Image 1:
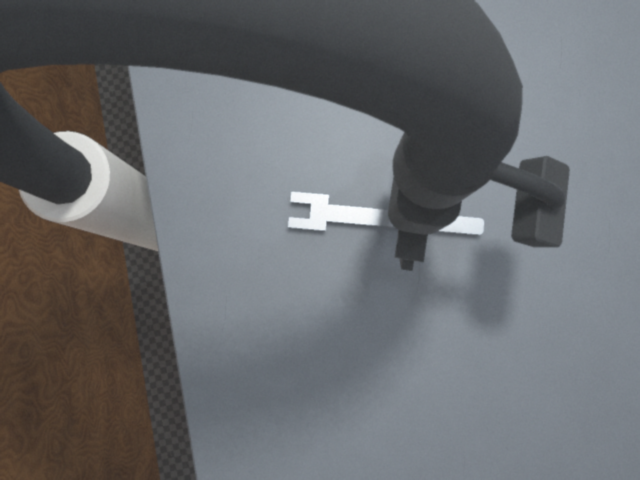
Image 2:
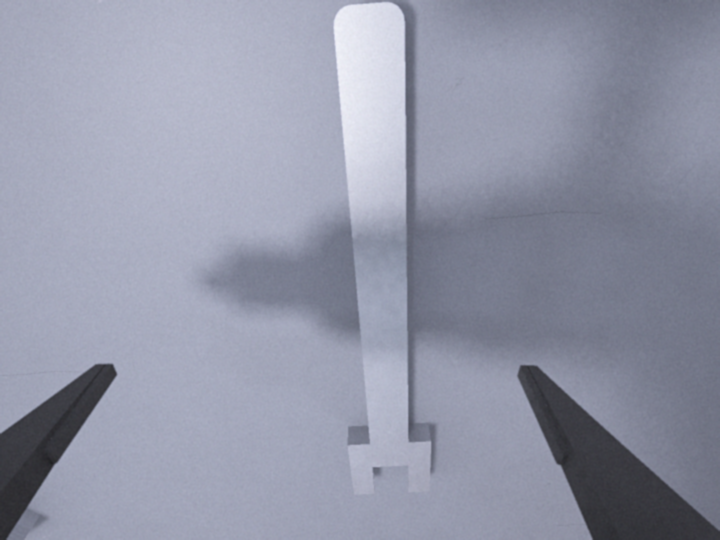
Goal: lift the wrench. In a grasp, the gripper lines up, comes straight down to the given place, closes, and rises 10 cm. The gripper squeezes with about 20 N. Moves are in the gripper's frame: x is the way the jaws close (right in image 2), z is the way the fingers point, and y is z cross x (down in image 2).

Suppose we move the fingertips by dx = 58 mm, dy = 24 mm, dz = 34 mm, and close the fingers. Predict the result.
It's held firmly, and lifts cleanly.

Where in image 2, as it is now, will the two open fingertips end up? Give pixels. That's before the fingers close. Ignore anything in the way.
[345, 348] and [633, 349]

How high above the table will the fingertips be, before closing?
6 mm
